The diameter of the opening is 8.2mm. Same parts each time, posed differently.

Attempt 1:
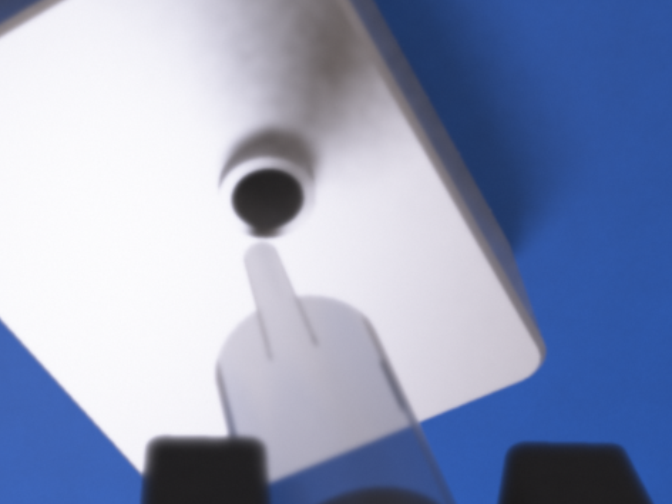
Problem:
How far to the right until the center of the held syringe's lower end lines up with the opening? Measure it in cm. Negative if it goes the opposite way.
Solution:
+0.1

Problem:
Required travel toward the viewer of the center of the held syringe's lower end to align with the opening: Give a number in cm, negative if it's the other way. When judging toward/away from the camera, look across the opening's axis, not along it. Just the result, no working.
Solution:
+0.6
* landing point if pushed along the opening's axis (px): (259,245)
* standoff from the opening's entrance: 0.2 cm

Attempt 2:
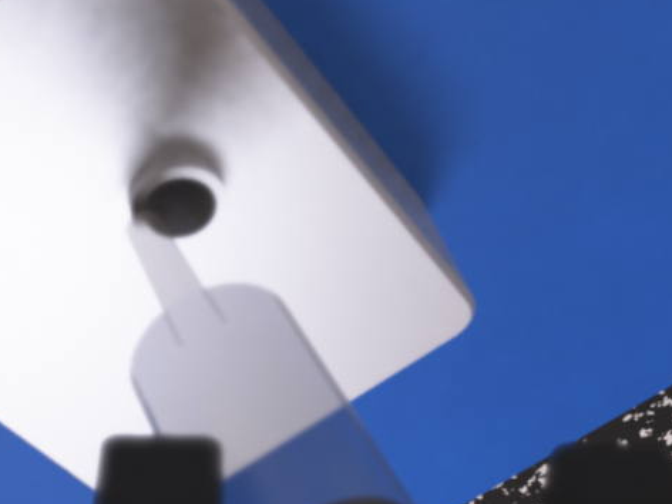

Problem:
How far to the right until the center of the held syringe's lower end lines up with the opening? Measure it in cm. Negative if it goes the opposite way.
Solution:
+0.4

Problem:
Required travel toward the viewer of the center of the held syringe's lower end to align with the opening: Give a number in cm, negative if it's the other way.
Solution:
0.0
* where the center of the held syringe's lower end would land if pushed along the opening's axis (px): (141,217)
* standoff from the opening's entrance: 0.1 cm

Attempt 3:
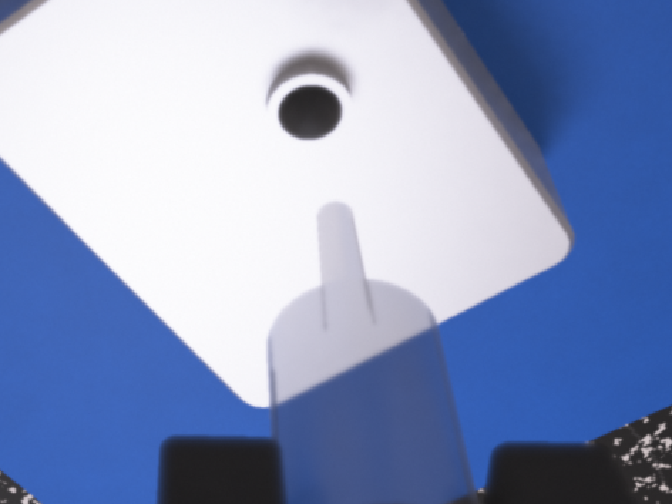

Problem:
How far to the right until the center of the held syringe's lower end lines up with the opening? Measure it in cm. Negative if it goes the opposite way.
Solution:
-0.1

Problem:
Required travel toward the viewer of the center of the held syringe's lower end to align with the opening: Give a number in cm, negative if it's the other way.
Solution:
0.0
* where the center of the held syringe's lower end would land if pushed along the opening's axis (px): (320,110)
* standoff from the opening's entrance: 2.3 cm

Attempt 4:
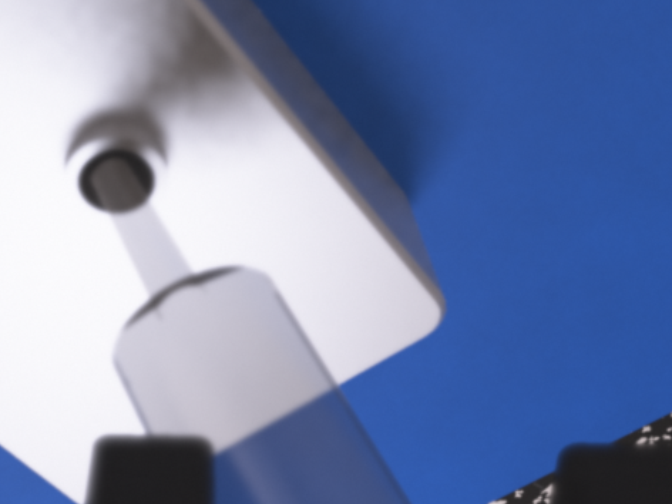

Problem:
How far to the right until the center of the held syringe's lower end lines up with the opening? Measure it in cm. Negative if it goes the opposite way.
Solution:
+0.1

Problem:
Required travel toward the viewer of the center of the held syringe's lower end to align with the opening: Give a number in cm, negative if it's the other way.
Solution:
-0.2
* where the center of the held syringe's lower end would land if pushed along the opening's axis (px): (109,167)
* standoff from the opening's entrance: 0.1 cm

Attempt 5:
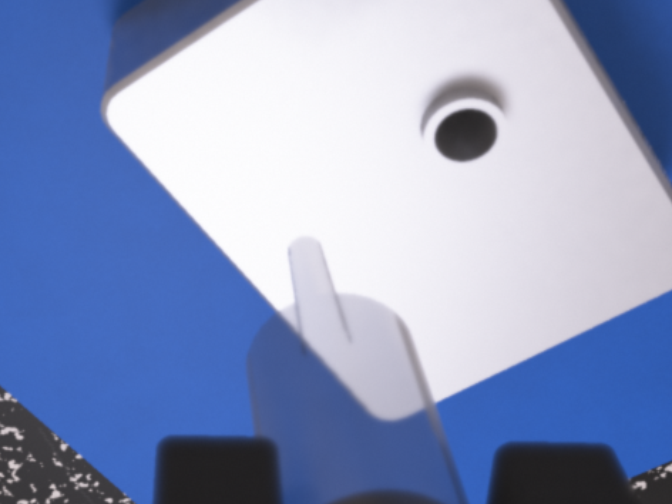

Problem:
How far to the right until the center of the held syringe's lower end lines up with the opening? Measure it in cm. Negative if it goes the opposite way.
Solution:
+2.2

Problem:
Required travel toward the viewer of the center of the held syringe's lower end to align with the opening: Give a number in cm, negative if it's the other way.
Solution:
-0.6
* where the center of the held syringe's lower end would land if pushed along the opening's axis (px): (292,134)
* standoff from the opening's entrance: 2.5 cm

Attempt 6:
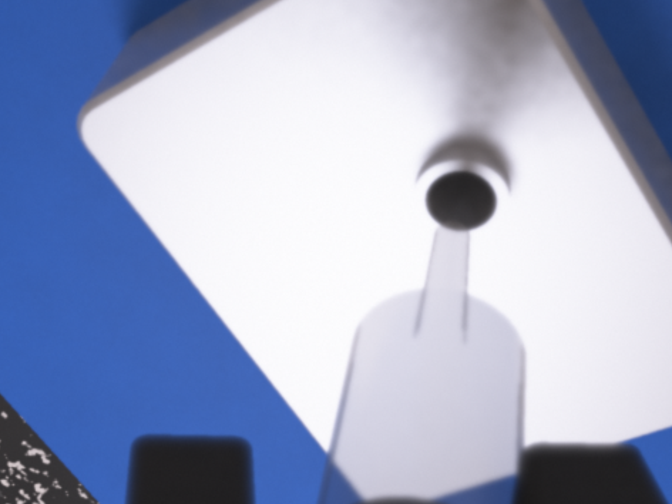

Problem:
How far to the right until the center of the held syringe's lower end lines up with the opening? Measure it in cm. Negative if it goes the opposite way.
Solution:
+0.1

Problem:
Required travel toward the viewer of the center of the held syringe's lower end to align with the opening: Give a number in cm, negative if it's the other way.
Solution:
+0.1
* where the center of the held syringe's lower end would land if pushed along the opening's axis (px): (455,205)
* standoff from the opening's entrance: 0.7 cm
